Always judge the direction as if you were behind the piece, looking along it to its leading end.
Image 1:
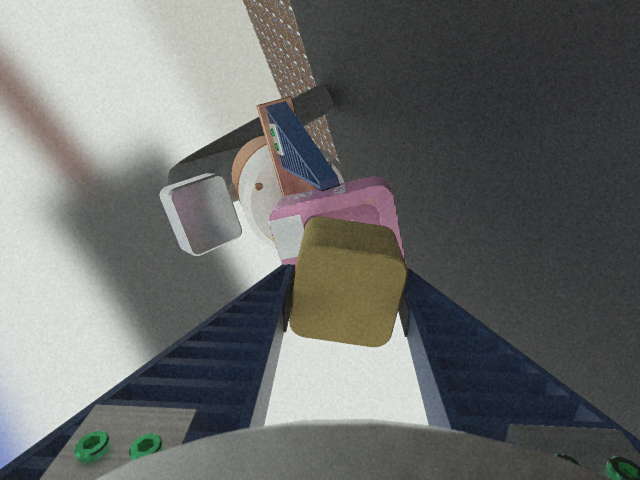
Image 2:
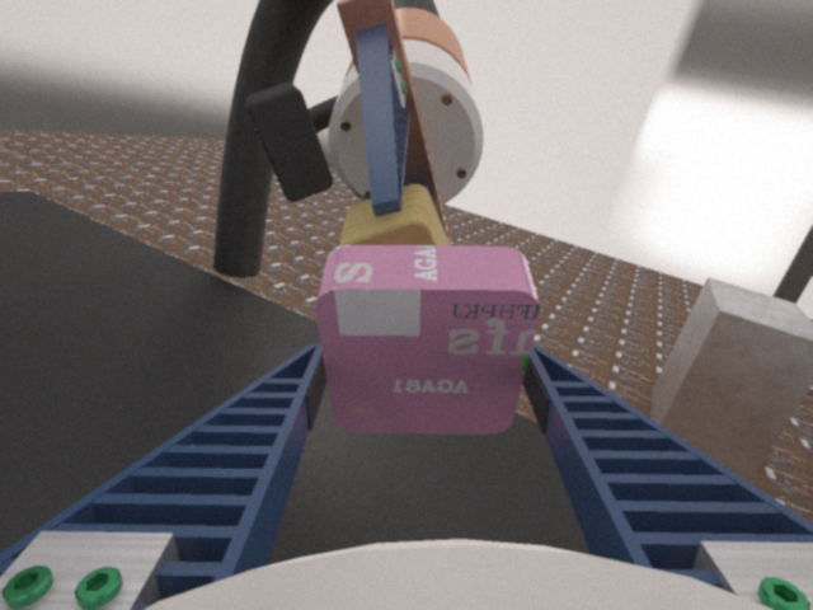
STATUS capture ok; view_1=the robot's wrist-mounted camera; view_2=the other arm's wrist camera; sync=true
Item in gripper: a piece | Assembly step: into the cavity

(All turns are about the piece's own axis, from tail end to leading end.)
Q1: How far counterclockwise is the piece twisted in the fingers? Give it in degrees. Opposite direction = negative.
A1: -7.4
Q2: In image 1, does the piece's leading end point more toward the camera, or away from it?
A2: Away
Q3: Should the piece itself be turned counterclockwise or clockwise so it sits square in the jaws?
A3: Counterclockwise
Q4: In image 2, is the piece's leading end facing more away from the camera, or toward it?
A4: Toward
